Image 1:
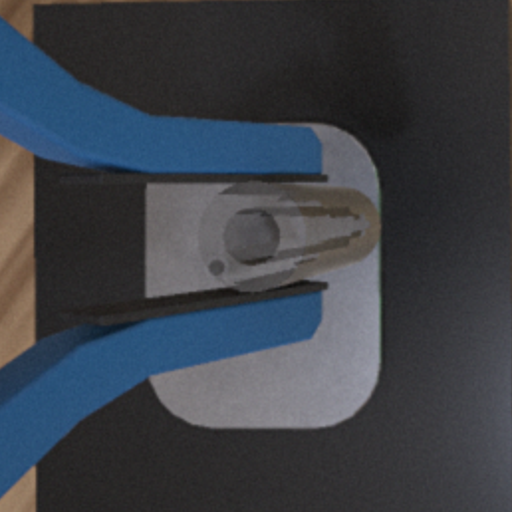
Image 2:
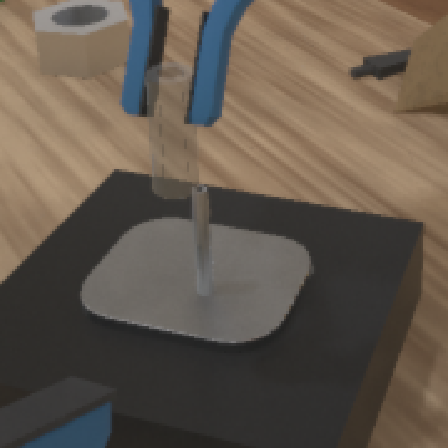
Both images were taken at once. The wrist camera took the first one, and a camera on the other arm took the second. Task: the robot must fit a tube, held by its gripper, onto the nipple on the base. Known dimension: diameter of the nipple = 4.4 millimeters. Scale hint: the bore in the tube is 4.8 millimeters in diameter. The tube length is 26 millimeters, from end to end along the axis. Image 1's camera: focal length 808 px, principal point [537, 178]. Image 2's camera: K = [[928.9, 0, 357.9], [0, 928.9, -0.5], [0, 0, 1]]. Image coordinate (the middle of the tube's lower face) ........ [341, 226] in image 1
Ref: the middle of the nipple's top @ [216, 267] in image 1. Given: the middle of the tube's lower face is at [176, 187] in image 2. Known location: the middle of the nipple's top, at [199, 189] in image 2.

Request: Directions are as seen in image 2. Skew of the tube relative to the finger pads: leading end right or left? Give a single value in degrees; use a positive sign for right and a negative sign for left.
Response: -2
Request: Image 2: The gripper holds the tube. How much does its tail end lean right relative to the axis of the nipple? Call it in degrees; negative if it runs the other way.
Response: 1
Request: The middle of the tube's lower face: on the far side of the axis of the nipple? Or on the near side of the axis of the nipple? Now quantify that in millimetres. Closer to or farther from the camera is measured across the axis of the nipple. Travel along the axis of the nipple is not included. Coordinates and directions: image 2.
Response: 22.0 mm to the near side
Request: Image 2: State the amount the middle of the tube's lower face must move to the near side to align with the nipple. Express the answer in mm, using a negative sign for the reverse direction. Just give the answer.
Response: -22.0
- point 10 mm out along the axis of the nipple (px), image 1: [180, 275]
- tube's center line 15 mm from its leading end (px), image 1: [297, 231]
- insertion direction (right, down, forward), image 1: [0.05, 0.01, 1.00]
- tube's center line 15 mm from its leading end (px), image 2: [172, 122]
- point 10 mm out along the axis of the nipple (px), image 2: [196, 151]
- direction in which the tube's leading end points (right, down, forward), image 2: [-0.02, 0.93, 0.37]
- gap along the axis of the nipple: 15.0 mm
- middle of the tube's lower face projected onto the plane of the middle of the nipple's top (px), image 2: [181, 248]
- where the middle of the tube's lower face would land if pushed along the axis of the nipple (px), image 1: [374, 220]
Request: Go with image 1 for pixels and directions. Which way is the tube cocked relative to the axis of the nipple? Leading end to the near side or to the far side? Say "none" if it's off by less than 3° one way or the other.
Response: none
